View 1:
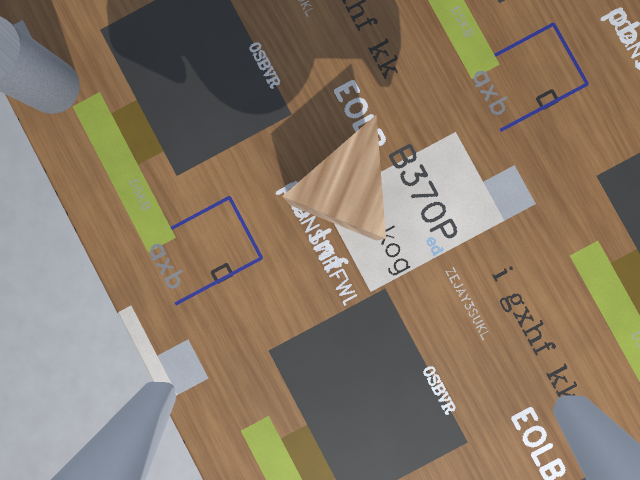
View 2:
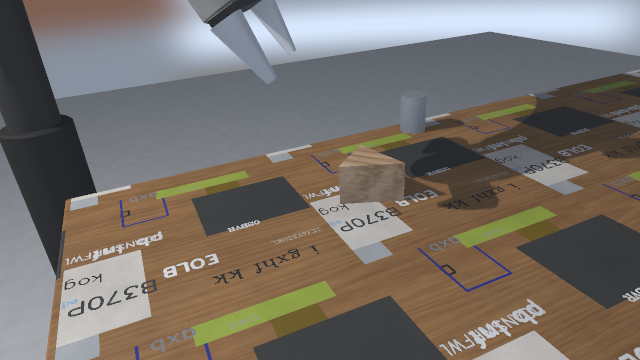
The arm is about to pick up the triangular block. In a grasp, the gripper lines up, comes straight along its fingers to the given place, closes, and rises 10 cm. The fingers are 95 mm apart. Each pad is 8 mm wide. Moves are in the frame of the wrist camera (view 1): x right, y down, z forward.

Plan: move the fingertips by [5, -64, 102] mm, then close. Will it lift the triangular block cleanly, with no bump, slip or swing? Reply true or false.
true

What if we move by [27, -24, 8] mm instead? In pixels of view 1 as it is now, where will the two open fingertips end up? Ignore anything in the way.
[286, 290] and [638, 300]
